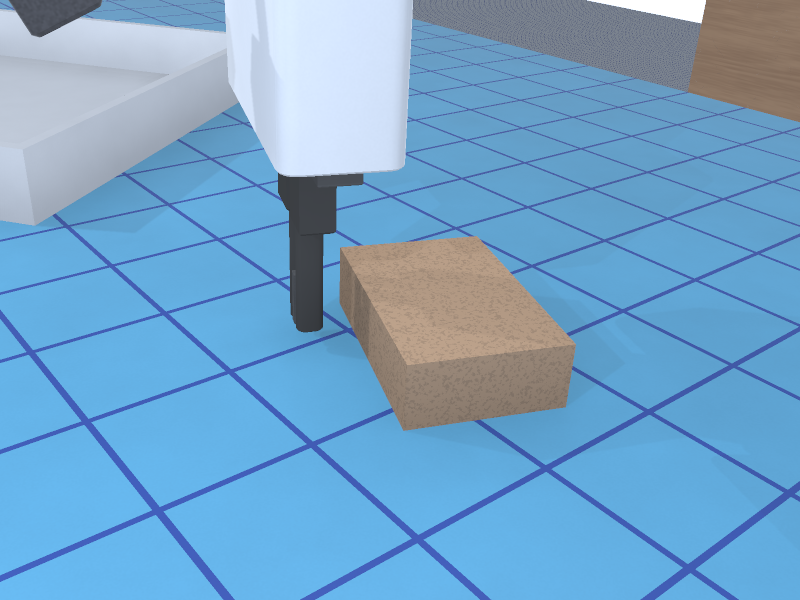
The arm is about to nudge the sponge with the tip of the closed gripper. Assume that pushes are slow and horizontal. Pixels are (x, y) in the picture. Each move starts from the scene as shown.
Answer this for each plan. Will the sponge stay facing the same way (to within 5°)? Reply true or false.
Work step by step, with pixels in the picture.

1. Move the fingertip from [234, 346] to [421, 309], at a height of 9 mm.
Center of mass: [444, 321]
Looking along the push, its line passes 19 mm left of the center of mass.
Pushing on the left turns it clockwise.
Answer: false

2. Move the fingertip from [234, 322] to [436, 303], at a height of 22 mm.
Center of mass: [444, 321]
The line of the push goes through the center of mass.
That leaves almost no lever to turn it.
Answer: true

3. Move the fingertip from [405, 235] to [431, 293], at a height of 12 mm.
Center of mass: [444, 321]
The line of the push goes through the center of mass.
That leaves almost no lever to turn it.
Answer: true
